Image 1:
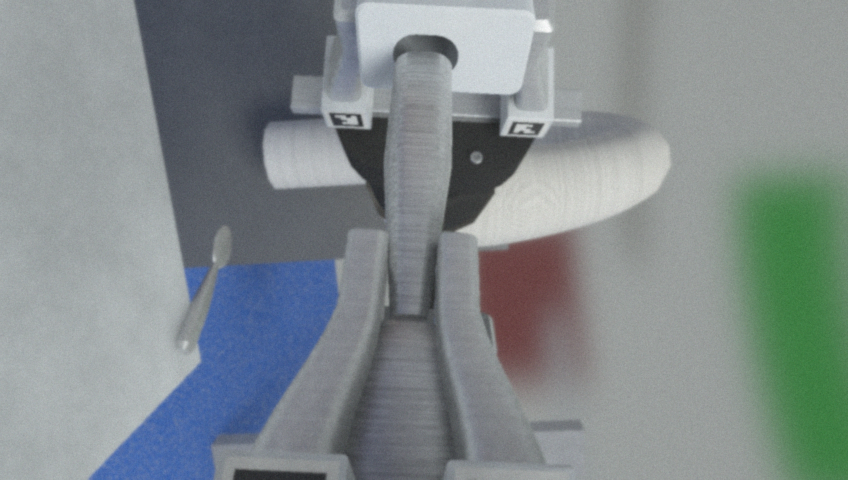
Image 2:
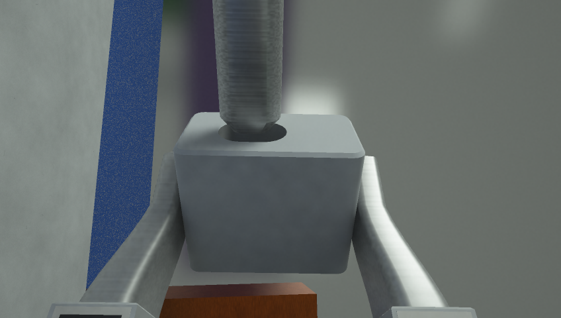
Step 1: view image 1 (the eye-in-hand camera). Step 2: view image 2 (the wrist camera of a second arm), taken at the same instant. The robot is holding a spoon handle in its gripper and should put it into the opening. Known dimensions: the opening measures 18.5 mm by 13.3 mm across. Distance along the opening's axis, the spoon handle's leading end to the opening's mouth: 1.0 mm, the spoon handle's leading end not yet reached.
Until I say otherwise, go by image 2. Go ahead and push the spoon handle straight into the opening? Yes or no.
Yes. It's lined up and straight, so slide it straight in.

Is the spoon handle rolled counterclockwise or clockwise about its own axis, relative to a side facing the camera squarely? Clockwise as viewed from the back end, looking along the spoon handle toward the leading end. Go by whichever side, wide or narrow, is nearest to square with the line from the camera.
Clockwise
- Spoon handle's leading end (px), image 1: (423, 60)
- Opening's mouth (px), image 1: (425, 56)
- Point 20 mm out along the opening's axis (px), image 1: (423, 102)
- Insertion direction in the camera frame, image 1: [0.04, -0.81, 0.59]
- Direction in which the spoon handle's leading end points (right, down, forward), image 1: [0.04, -0.81, 0.59]
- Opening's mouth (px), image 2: (252, 131)
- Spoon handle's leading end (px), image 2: (250, 129)
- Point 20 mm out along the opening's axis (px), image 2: (251, 55)
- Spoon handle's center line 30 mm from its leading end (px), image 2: (248, 6)
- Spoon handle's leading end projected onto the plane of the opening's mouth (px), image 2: (250, 132)
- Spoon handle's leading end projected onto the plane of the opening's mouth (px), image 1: (423, 58)

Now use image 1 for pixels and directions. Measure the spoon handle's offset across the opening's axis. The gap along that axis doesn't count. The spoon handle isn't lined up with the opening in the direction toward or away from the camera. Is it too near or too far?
Too far

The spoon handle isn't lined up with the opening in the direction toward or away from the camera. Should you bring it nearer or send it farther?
Nearer
